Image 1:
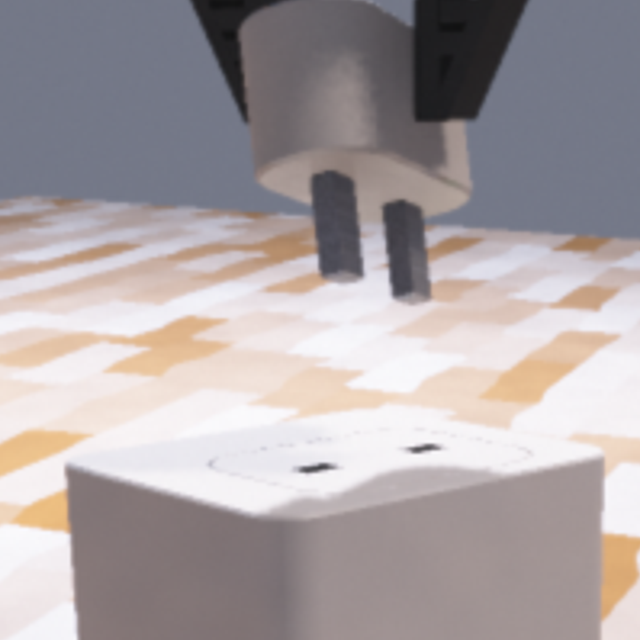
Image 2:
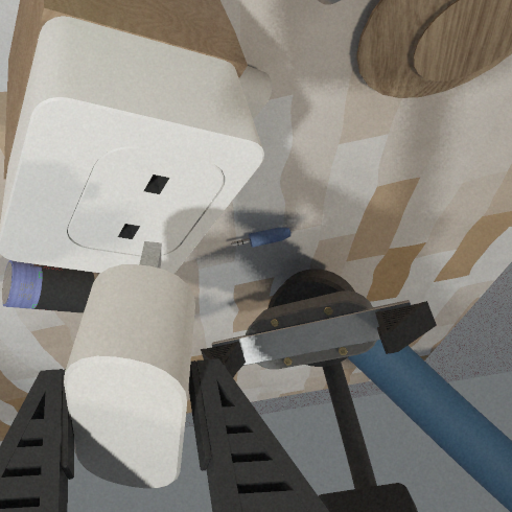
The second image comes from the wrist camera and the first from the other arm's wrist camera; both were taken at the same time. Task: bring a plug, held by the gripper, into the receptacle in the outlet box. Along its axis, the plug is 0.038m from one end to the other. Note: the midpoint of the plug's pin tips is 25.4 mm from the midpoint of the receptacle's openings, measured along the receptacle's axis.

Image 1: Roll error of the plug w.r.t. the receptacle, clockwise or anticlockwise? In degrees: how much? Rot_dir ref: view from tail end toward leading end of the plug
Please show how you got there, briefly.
Across its leading end, its midline runs from (367, 294) to (390, 288)
Matched to the receptacle, that would run from (370, 294) to (387, 288)
So it's rolled about 21° anticlockwise
=> anticlockwise, 21°

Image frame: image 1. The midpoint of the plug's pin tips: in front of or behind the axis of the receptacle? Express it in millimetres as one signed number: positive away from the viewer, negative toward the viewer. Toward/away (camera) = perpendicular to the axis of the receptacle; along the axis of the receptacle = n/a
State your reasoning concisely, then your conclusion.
Image 1: leading end at (378, 291), receptacle at (371, 458)
Image 2: leading end at (152, 283), receptacle at (141, 209)
Let g be the gap along the axis, d the offset away from image 1's camera, and s the offset to the right in image 1
s ≈ 1.6 mm
In image 1 it looks 25.3 mm out along the axis: 0.98 g + 0.19 d = 25.3
In image 2 it looks 18.5 mm out along the axis: 0.78 g - 0.57 d - 0.26 s = 18.5
Solving: g = 25.5 mm, d = 1.7 mm
=> +1.7

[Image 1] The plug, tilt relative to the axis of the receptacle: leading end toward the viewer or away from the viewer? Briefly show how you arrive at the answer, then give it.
If it were straight, the plug would be seen about 84° from end-on
It's seen about 103° from end-on
Its tail end leans 103 - 84 = 19° away from the viewer, so its leading end points toward the viewer
=> toward

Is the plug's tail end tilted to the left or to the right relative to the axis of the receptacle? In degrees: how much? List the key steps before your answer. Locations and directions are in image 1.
Leading end at (378, 291)
30 mm back along its center line: (358, 97)
If it were straight, that would be at (375, 85)
The difference has a component of 17.5 px to the left
At about 6.66 px/mm, that's 17.5 / 6.66 = 2.6 mm
Its tail end leans asin(2.6 / 30) = 5° that way, so its leading end points to the right
=> left, 5°

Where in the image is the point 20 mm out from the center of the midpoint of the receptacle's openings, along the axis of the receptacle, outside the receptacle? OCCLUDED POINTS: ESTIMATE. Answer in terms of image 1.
(368, 328)

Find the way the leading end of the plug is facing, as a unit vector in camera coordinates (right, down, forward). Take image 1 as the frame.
[0.11, 0.99, -0.03]

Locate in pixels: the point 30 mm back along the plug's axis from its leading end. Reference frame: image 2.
(132, 392)

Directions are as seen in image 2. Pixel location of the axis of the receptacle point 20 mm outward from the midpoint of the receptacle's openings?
(147, 269)

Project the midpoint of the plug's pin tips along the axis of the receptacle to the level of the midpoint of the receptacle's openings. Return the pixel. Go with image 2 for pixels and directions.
(144, 204)

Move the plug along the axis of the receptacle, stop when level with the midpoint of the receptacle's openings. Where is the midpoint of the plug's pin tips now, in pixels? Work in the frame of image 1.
(381, 455)

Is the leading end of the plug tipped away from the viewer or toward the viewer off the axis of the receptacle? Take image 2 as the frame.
away

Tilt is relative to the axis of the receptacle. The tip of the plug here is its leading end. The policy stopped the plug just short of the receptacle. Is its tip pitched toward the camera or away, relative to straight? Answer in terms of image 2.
Its tip is pitched away from the camera.
